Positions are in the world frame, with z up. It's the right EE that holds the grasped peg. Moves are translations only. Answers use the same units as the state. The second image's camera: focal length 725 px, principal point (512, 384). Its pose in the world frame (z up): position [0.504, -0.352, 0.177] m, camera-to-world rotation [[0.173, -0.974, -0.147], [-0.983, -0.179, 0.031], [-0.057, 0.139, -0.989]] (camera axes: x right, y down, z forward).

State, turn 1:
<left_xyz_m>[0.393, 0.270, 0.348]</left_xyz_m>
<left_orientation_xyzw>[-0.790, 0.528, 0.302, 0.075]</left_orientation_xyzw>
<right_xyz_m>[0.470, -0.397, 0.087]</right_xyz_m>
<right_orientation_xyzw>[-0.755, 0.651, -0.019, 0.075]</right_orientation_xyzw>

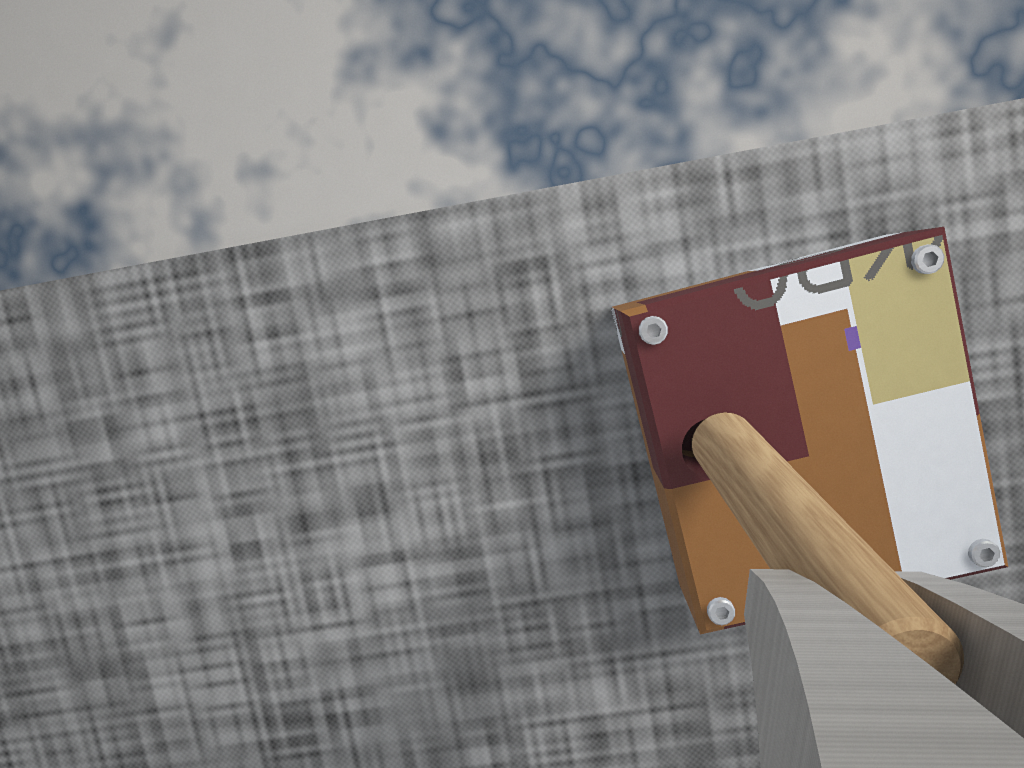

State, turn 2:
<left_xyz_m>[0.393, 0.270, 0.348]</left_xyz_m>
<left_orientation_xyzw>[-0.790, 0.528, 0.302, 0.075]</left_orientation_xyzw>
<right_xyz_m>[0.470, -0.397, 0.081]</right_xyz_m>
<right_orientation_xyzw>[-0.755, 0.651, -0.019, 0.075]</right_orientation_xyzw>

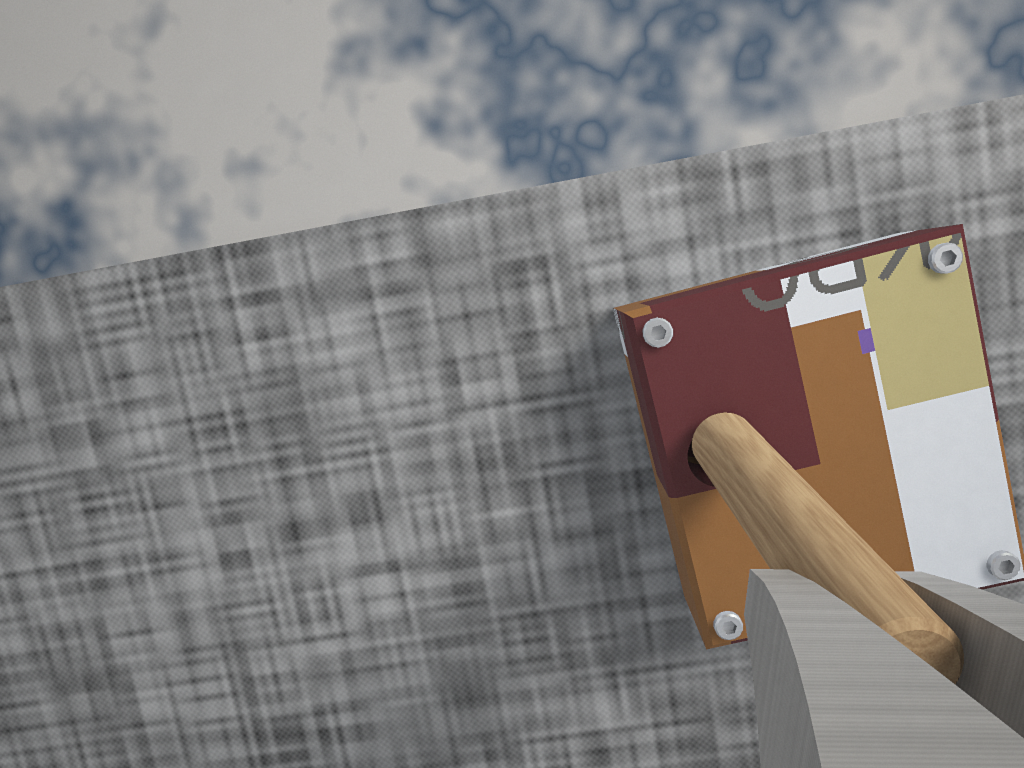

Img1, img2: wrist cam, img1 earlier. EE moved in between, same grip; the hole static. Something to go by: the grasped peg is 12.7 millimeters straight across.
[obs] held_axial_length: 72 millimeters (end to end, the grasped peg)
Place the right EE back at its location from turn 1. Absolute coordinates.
[0.470, -0.397, 0.087]

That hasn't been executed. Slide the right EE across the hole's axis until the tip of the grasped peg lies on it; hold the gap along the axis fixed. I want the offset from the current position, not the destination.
[-0.003, -0.001, 0.000]

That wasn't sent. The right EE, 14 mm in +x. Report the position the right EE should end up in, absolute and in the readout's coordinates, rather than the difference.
[0.484, -0.397, 0.081]
